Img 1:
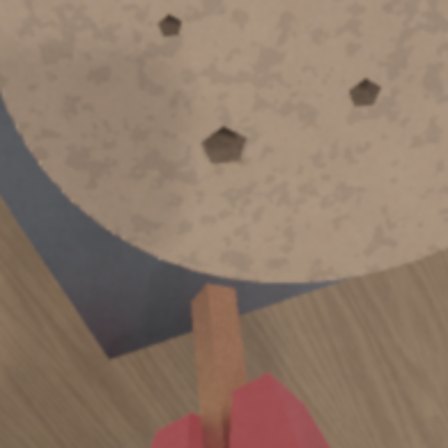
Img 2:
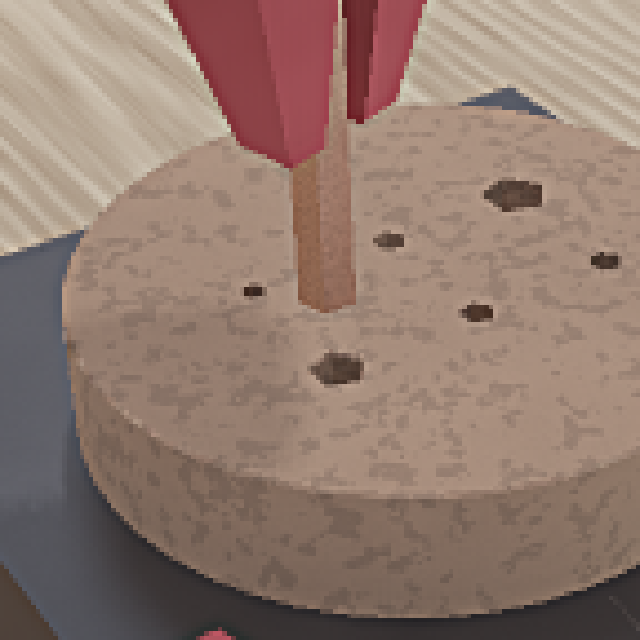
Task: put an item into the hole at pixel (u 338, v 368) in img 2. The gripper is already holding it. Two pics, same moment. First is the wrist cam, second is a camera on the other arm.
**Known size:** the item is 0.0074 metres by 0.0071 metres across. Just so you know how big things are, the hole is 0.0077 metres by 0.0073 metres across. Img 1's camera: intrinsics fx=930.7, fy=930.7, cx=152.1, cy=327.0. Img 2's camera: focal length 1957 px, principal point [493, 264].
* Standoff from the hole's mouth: 23 mm
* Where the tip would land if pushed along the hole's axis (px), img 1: [204, 217]
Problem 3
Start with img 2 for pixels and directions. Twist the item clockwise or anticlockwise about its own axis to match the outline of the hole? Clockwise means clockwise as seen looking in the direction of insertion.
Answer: Clockwise
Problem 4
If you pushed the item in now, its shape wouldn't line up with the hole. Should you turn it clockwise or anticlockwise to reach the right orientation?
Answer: Turn it clockwise.
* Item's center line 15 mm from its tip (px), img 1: [222, 366]
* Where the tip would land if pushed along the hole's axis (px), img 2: [333, 432]
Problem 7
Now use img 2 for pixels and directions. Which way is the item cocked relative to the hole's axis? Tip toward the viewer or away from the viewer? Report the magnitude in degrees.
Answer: 0 deg
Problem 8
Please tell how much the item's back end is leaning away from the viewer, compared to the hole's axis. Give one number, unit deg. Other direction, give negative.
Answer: 0
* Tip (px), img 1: [215, 300]
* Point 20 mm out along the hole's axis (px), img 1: [236, 217]
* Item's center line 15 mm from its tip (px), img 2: [322, 200]
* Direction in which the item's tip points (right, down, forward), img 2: [0.00, 0.83, 0.56]
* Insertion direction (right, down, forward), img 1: [-0.04, -0.68, 0.73]
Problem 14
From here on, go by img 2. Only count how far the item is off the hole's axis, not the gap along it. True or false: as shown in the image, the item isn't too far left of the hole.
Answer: False
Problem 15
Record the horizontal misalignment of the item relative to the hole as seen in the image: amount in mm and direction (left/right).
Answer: 1 mm left
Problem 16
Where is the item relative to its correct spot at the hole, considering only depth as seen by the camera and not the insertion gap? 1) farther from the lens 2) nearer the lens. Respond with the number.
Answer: 2
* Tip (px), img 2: [328, 297]
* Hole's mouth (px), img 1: [224, 148]
